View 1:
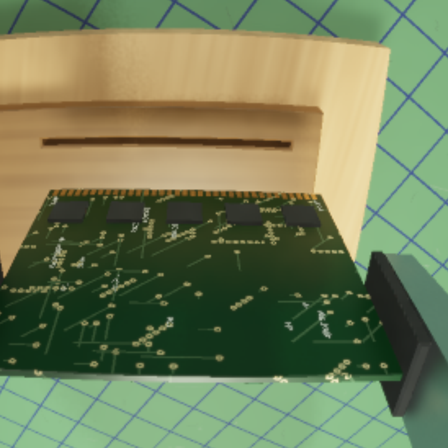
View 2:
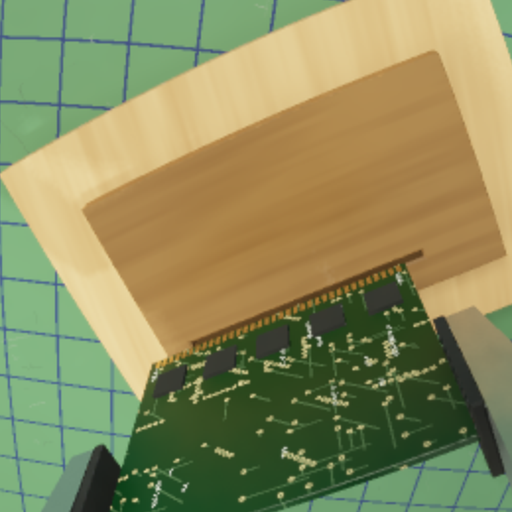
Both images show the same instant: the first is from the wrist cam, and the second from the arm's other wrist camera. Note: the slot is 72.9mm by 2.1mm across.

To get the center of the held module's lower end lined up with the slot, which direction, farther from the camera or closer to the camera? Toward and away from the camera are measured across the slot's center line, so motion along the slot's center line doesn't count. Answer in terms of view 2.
Farther
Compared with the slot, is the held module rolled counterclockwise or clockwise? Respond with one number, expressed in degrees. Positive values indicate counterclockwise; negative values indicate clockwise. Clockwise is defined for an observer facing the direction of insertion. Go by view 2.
0
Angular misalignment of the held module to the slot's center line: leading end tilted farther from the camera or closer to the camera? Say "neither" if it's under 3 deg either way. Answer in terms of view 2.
neither
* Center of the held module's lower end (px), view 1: (185, 192)
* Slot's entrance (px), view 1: (165, 141)
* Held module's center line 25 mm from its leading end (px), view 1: (184, 238)
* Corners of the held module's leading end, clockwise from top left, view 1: (56, 189), (315, 193), (314, 198), (56, 194)
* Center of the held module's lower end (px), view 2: (274, 317)
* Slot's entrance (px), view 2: (304, 301)
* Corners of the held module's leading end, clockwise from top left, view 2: (156, 361), (398, 264), (401, 269), (159, 365)
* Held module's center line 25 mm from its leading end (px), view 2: (274, 368)
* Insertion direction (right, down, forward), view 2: [0.00, -0.48, 0.88]
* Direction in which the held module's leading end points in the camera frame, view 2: [0.00, -0.48, 0.88]
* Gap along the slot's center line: 18.4 mm
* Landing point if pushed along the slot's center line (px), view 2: (274, 286)
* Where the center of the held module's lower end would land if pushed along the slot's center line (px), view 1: (186, 166)
